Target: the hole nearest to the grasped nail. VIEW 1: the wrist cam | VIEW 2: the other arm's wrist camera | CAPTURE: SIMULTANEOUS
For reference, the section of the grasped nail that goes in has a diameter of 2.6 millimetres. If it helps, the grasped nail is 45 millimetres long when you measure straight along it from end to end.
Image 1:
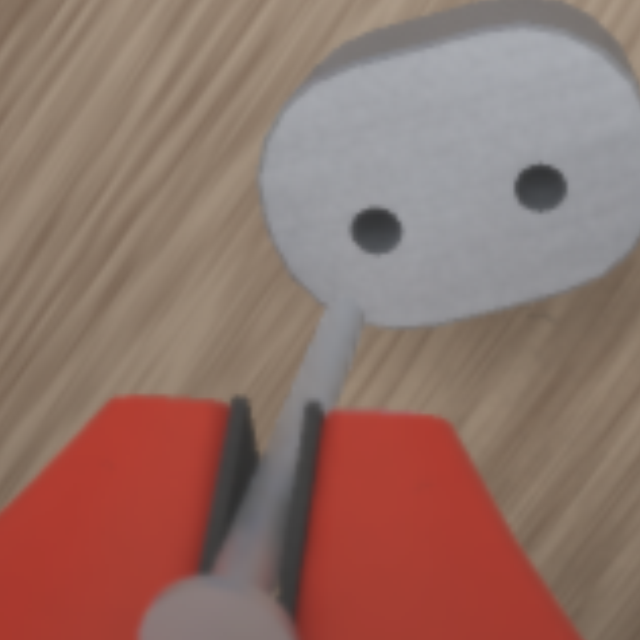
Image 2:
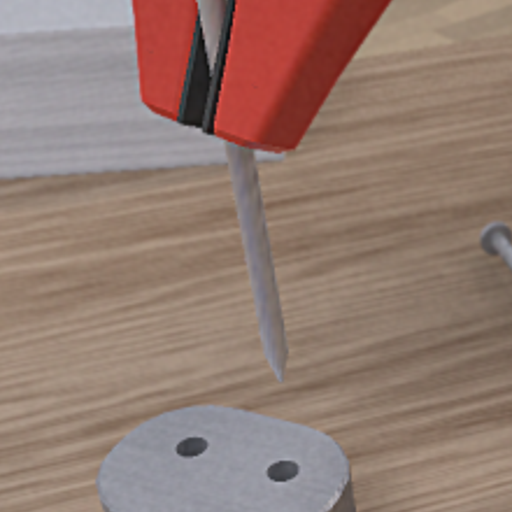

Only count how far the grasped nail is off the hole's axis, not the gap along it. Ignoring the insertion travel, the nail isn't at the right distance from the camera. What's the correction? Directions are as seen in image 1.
Bring it closer to the camera.
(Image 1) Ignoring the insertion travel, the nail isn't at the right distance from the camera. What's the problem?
It's too far from the camera.
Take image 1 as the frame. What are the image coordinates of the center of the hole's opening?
[376, 231]
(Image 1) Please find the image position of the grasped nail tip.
[351, 299]
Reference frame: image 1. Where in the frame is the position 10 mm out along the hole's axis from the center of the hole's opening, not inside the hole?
[361, 271]
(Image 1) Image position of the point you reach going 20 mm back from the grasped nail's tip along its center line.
[308, 413]
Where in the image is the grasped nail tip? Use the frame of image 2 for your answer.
[281, 381]
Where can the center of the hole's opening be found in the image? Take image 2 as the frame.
[283, 471]
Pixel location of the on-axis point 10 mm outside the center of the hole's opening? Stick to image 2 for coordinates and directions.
[269, 397]
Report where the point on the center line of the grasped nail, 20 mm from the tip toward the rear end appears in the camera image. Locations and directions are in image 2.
[250, 207]
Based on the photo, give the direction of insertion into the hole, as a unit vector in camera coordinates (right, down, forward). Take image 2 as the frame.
[0.04, 0.77, 0.63]
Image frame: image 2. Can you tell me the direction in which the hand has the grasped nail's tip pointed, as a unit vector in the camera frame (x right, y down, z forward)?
[0.04, 0.77, 0.63]
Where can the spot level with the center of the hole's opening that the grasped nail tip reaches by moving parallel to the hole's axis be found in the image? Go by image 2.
[296, 465]
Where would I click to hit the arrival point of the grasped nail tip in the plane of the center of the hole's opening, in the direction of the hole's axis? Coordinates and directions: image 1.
[369, 251]
